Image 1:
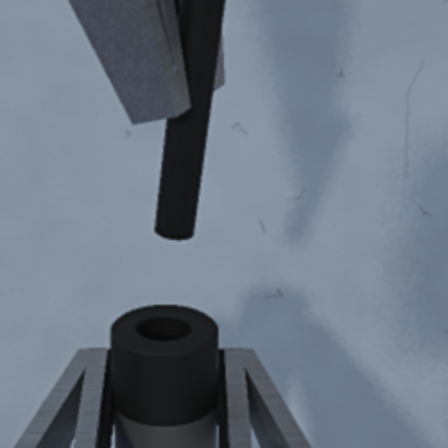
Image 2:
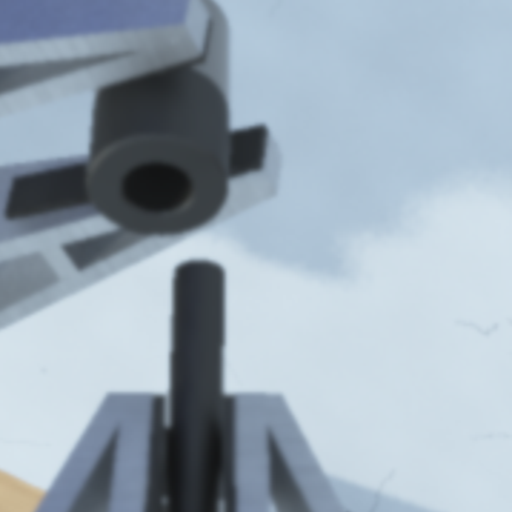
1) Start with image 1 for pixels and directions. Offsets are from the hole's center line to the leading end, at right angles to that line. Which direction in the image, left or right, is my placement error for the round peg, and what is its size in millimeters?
Right, 1 mm
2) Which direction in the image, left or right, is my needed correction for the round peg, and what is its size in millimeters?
Left, 1 mm
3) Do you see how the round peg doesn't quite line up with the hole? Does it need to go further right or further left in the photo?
It needs to go further left.
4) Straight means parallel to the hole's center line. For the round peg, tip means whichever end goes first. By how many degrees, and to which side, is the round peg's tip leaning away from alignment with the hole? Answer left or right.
7 degrees, left
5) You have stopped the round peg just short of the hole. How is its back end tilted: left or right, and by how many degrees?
Right, 7°
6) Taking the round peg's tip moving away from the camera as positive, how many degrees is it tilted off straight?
3°
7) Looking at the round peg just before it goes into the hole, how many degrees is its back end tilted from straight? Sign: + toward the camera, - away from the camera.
+3°
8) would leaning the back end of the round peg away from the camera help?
yes
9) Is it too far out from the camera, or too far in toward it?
Too far out from the camera, 4 mm.
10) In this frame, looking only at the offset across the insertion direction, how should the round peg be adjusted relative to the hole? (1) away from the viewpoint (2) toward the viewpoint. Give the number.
2
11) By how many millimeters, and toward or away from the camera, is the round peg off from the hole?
4 mm away from the camera.
